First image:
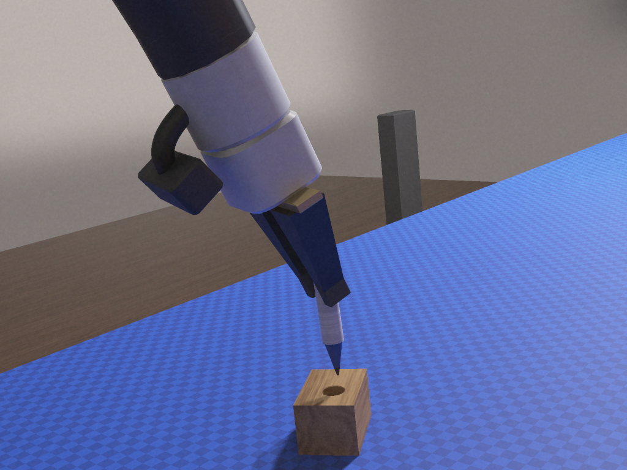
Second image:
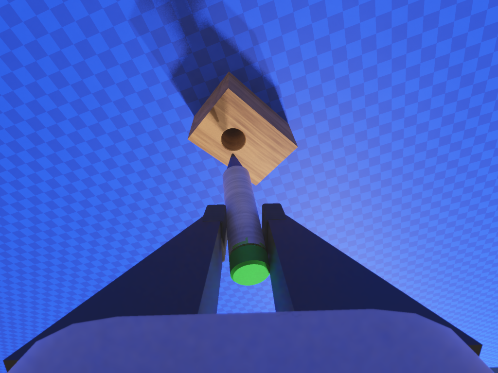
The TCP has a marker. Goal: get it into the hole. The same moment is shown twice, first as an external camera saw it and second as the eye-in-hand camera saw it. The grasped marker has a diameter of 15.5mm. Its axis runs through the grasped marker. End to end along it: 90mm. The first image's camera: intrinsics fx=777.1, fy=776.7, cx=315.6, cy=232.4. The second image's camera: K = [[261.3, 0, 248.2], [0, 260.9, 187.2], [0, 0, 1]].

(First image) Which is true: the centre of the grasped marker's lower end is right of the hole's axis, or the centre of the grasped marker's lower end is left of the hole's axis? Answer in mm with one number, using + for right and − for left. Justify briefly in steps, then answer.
Leading end at x=338, y=375, hole at x=333, y=390
Gap along the axis ≈ 10.7 mm
Pushed straight in, it lands at x=339, y=388
Its miss has a component of 6.5 px right
Scale that way ≈ 1.39 px/mm
Offset = 6.5 / 1.39 = 4.7 mm
Final answer: +4.7
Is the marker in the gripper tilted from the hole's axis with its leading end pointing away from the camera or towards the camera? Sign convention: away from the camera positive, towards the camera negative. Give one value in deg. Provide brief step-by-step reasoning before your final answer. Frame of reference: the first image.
If it were straight, the marker would be seen about 66° from end-on
It's seen about 70° from end-on
Its tail end leans 70 - 66 = 4° away from the camera, so its leading end points towards the camera
Final answer: -4
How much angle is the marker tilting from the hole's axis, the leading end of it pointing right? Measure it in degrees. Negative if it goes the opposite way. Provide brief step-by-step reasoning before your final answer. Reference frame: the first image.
Leading end at x=338, y=375
30 mm back along its center line: x=332, y=334
If it were straight, that would be at x=333, y=335
The difference has a component of 1.5 px left
At about 1.41 px/mm, that's 1.5 / 1.41 = 1.1 mm
Its tail end leans asin(1.1 / 30) = 2° that way, so its leading end points right
Final answer: +2
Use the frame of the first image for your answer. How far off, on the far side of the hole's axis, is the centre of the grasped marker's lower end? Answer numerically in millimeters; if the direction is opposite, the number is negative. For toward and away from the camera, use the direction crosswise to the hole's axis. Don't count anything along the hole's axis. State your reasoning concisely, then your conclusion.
The first image: leading end at x=338, y=375, hole at x=333, y=390
The second image: leading end at x=232, y=154, hole at x=233, y=139
Let g be the gap along the axis, d the offset away from the first image's camera, and s the offset to the right in the first image
s ≈ 4.6 mm
In the first image it looks 10.6 mm out along the axis: 0.91 g + 0.42 d = 10.6
In the second image it looks -0.3 mm across the axis (right is positive): 0.9 d - 0.44 s = -0.3
Solving: g = 10.8 mm, d = 1.9 mm
Final answer: +1.9
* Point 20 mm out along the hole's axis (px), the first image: x=330, y=364
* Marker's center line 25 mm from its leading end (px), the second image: x=236, y=176
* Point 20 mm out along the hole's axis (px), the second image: x=233, y=155
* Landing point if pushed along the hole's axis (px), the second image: x=232, y=146
